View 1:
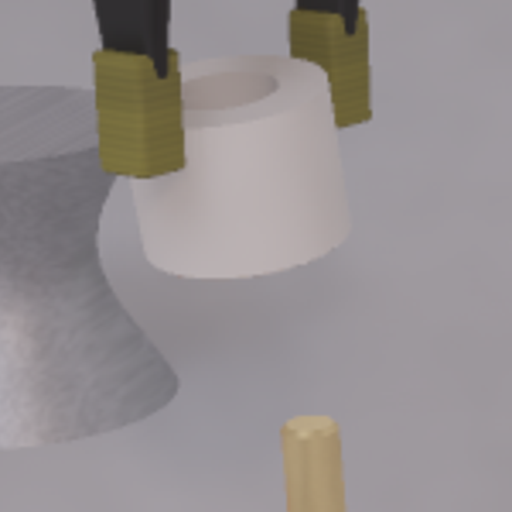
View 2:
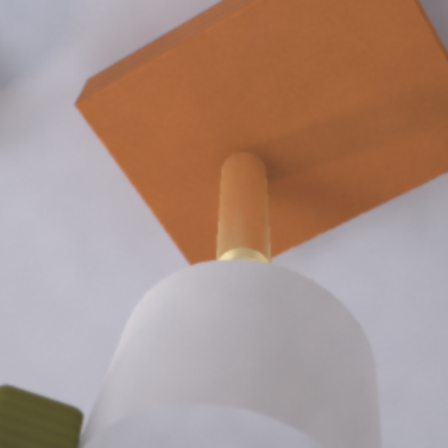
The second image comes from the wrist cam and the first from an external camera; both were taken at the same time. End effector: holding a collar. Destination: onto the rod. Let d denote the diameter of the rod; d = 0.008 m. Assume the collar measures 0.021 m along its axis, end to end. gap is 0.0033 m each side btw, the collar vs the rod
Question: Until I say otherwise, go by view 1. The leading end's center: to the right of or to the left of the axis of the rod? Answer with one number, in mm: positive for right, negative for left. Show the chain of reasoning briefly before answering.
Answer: Leading end at [248, 239], rod at [309, 422]
Gap along the axis ≈ 25.3 mm
Pushed straight on, it lands at [264, 420]
Its miss has a component of 44.5 px left
Scale that way ≈ 7.47 px/mm
Offset = 44.5 / 7.47 = 6.0 mm
So: -6.0
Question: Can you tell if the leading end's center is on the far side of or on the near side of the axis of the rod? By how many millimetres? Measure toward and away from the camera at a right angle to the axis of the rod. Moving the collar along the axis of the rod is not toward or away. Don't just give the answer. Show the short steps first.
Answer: View 1: leading end at [248, 239], rod at [309, 422]
View 2: leading end at [246, 369], rod at [243, 275]
Let g be the gap along the axis, d the offset away from view 1's camera, and s the offset to the right in view 1
s ≈ -6.0 mm
In view 1 it looks 24.6 mm out along the axis: 0.94 g + 0.33 d = 24.6
In view 2 it looks 0.3 mm across the axis (right is positive): 0.95 d + 0.32 s = 0.3
Solving: g = 25.3 mm, d = 2.3 mm
So: 2.3 mm to the far side
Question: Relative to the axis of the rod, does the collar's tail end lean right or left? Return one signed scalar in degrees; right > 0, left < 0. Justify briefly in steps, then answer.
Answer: Leading end at [248, 239]
20 mm back along its center line: [223, 95]
If it were straight, that would be at [235, 90]
The difference has a component of 12.4 px left
At about 7.83 px/mm, that's 12.4 / 7.83 = 1.6 mm
Its tail end leans asin(1.6 / 20) = 5° that way, so its leading end points right
So: -5
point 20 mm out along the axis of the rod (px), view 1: [297, 280]
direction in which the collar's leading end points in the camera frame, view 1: [0.06, 0.86, 0.50]
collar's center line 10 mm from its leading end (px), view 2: [234, 442]
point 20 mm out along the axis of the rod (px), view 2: [242, 381]
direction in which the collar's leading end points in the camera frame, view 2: [0.17, -0.28, 0.95]
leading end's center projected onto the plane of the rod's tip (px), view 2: [245, 236]
